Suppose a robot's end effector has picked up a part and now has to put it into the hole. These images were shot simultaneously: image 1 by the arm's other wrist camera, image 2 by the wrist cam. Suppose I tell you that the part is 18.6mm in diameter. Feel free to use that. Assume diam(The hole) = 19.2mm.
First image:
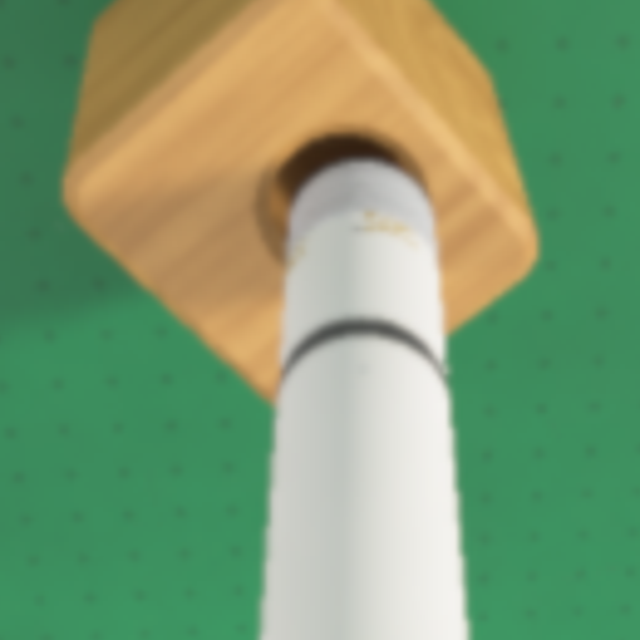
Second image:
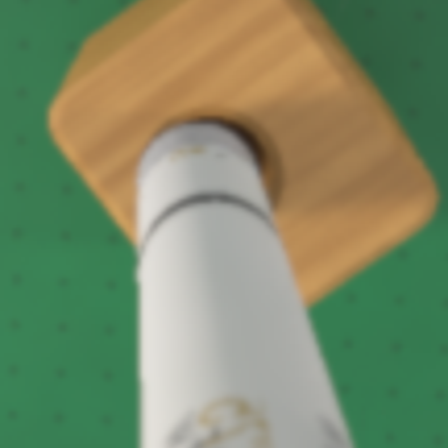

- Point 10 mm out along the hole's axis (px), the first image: [346, 242]
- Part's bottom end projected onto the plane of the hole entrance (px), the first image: [359, 211]
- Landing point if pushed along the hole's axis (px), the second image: [197, 172]
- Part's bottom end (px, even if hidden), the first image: [361, 227]
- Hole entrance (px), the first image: [342, 207]
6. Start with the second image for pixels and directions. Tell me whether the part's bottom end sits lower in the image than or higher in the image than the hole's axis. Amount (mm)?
Higher, 0.7 mm
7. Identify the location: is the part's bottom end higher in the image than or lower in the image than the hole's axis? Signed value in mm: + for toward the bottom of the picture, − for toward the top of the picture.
-0.7
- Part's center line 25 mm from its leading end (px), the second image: [205, 227]
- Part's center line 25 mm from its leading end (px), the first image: [362, 322]
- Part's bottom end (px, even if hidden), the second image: [197, 180]
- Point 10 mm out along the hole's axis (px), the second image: [211, 194]
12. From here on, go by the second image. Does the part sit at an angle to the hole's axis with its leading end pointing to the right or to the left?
Left
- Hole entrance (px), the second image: [211, 177]
